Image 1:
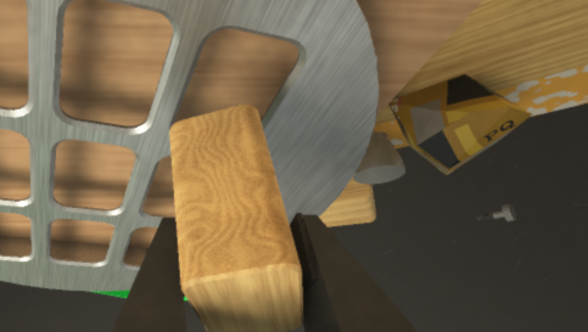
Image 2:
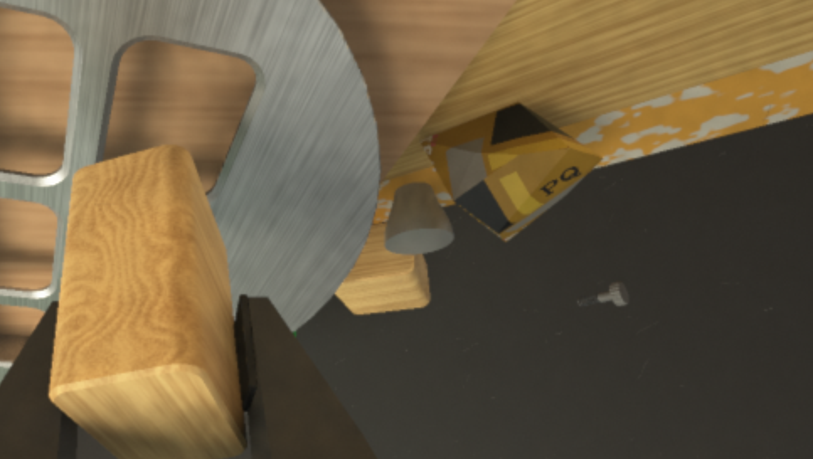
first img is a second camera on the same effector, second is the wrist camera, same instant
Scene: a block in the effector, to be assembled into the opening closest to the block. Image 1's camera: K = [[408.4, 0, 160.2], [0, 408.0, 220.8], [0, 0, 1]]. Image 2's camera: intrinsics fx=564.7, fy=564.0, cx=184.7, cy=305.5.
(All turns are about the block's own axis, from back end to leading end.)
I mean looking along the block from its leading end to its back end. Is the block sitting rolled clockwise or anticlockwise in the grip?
Clockwise
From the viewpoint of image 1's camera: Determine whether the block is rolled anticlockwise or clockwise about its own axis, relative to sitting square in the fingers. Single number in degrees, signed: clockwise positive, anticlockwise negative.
-18.1
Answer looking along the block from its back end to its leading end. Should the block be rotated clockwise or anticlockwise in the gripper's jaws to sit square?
Clockwise
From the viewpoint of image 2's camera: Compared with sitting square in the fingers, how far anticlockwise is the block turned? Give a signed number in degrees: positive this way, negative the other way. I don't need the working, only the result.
18.1
